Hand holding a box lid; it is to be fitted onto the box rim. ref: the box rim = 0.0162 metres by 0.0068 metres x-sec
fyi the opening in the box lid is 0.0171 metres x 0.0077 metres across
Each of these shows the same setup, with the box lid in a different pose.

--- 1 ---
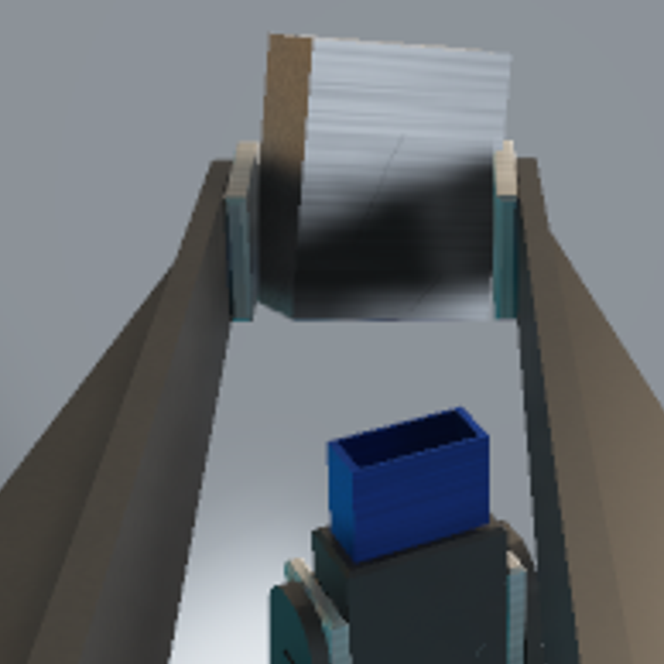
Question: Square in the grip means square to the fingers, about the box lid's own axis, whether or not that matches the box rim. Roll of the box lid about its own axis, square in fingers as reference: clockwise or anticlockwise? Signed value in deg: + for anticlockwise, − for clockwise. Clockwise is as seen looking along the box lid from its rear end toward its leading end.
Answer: 25.6

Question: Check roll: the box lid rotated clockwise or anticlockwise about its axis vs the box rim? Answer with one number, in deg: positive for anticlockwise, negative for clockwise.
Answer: -1.2

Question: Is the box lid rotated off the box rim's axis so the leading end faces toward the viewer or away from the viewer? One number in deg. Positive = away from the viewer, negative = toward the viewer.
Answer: -18.7

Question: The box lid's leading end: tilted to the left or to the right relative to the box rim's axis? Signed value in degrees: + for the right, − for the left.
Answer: -5.8

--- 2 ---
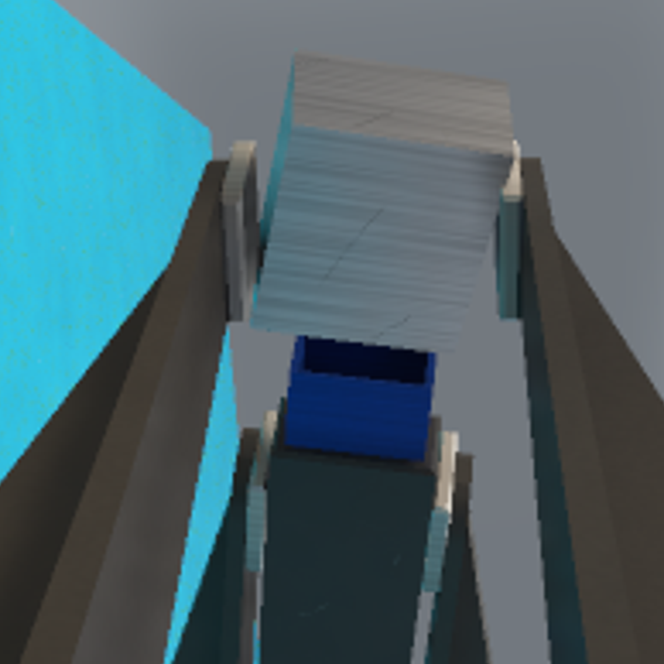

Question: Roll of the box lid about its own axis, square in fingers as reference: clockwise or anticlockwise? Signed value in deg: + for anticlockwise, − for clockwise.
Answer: 1.8

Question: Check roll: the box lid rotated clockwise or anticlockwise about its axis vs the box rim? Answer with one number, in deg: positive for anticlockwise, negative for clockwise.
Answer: 6.5

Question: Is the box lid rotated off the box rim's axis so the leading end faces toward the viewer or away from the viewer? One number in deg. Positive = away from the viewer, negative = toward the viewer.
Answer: 2.6

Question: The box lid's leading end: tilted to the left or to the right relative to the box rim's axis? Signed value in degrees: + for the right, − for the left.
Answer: -6.8

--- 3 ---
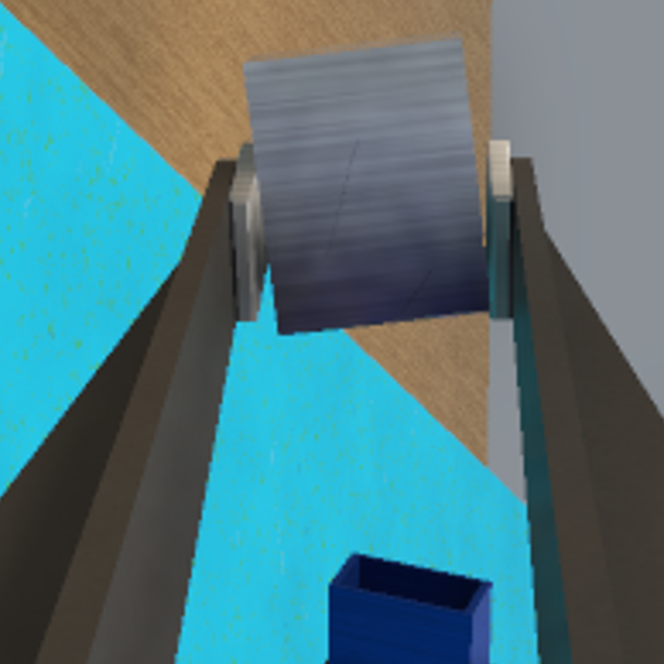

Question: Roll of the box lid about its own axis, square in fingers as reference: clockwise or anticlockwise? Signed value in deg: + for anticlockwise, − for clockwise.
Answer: 0.5

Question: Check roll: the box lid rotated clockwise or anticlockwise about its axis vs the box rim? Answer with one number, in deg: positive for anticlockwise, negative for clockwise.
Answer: 20.8

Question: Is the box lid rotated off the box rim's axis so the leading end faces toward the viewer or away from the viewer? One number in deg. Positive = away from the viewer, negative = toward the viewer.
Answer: -12.7

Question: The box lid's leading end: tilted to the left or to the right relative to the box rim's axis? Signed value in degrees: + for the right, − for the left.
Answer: 7.2

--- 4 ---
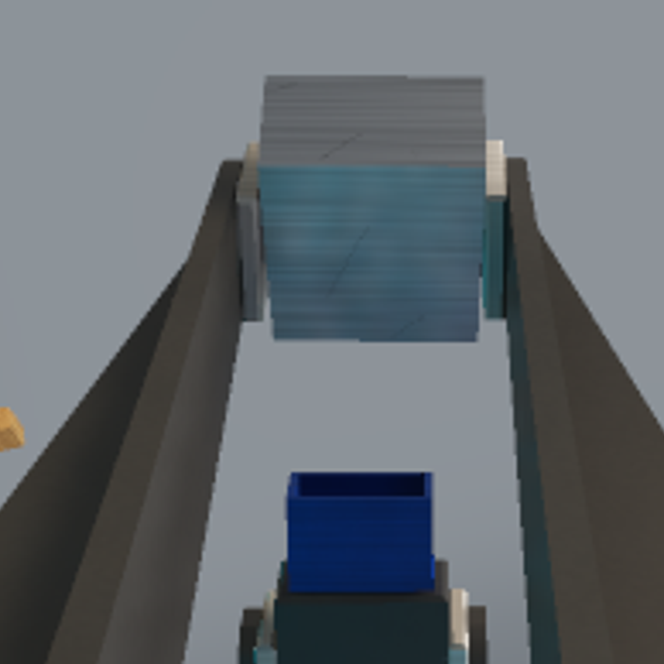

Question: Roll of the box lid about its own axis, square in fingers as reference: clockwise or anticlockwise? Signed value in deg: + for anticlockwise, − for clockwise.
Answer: -0.3

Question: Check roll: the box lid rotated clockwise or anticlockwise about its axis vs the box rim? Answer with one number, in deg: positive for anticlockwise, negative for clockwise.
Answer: 0.0

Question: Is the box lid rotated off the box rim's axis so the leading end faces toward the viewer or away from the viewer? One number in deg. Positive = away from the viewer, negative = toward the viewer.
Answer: 32.5

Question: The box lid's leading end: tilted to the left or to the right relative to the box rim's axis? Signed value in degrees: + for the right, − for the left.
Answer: 0.3

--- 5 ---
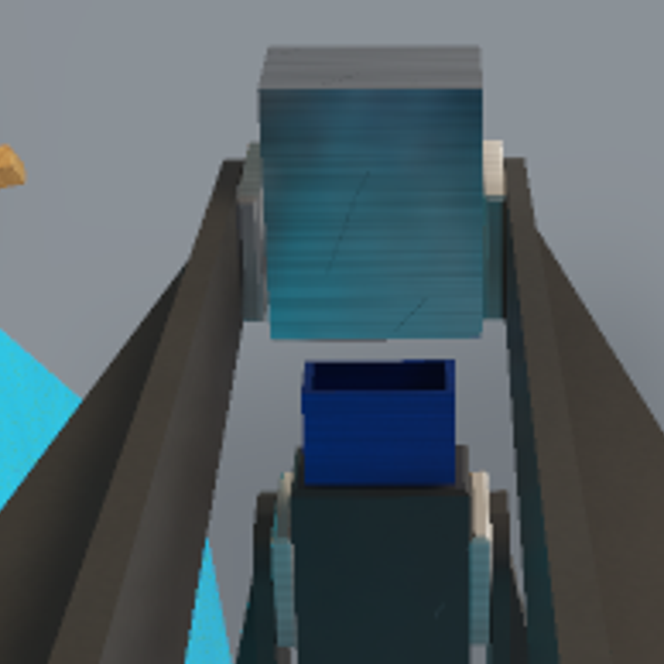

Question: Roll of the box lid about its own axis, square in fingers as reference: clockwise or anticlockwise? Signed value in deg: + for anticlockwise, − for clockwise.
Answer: 0.0

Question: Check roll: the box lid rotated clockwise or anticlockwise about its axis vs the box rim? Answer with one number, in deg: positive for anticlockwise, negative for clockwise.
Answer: 0.0

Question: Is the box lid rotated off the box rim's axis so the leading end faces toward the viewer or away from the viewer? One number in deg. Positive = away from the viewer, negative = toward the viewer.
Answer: 0.0

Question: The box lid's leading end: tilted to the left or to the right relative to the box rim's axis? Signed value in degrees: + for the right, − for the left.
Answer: 0.0

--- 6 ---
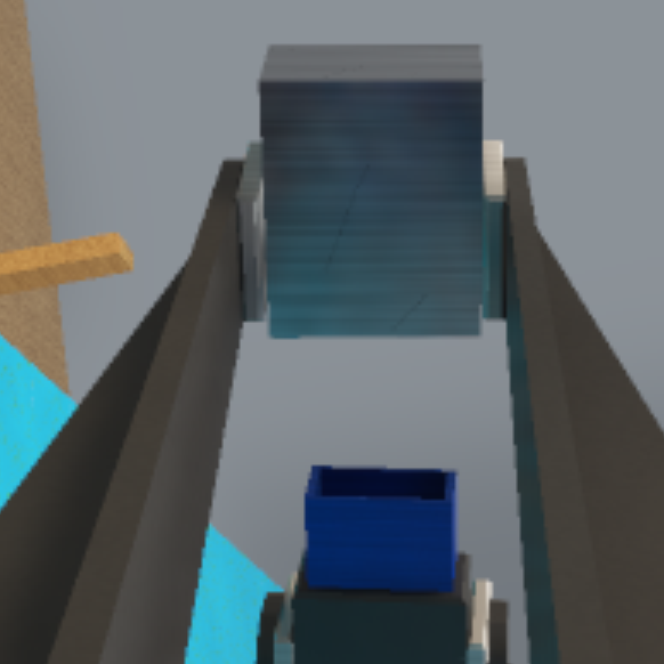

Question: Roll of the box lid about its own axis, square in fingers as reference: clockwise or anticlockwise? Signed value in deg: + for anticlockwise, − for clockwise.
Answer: 0.0

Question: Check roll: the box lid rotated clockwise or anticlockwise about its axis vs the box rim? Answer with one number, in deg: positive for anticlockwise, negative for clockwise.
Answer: 3.9

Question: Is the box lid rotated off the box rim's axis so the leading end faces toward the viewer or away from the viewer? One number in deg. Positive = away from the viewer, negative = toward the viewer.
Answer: 0.0

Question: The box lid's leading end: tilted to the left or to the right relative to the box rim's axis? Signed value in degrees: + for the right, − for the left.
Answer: 0.0
